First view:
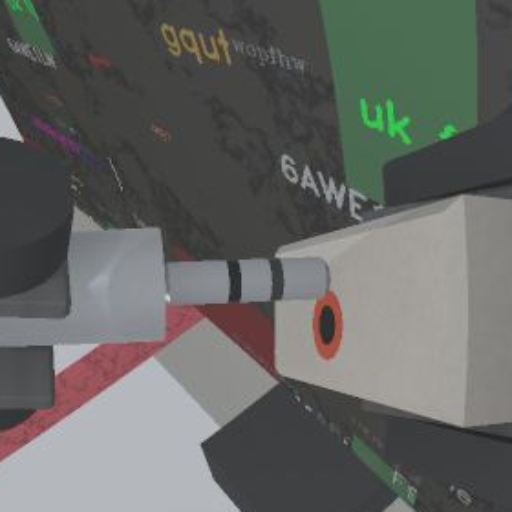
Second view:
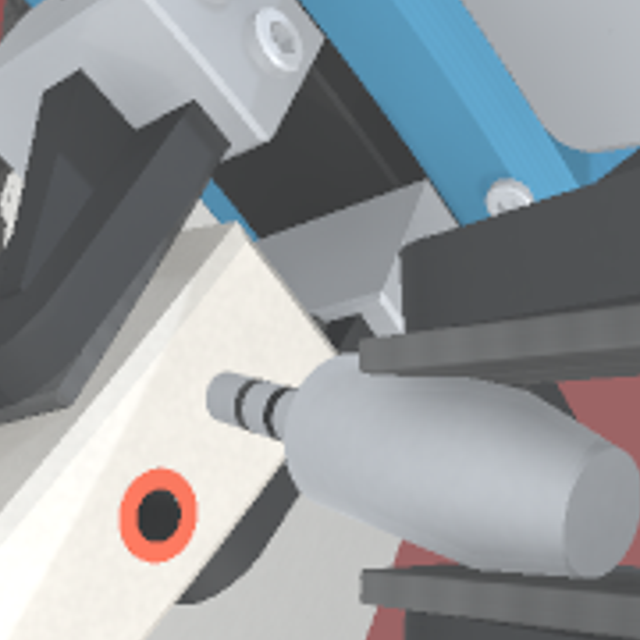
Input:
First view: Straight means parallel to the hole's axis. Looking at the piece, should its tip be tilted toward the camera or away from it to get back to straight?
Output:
away
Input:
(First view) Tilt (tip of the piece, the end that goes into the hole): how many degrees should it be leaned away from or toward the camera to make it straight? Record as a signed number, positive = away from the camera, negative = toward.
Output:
7°
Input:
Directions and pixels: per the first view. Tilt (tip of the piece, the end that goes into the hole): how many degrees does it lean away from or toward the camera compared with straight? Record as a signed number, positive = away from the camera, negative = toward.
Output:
-7°
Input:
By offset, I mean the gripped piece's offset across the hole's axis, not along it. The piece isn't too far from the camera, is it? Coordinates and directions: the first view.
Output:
No, it isn't.
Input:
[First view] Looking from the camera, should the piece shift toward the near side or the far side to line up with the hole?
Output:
Far side
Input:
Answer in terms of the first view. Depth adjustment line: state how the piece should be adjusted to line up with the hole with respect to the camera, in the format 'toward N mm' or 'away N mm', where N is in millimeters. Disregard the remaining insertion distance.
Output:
away 8.0 mm
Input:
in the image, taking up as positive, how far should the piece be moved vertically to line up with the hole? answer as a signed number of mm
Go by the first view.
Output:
-4.2 mm
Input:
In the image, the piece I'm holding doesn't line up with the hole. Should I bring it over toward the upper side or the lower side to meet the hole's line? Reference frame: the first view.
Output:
lower
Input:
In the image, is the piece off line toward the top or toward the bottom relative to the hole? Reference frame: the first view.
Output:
Toward the top
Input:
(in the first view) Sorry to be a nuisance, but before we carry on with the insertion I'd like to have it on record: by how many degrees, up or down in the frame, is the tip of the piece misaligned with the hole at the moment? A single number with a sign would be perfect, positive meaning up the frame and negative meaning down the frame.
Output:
+2°
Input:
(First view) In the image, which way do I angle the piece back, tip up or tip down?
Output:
Tip down
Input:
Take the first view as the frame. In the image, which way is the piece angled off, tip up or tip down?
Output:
Tip up
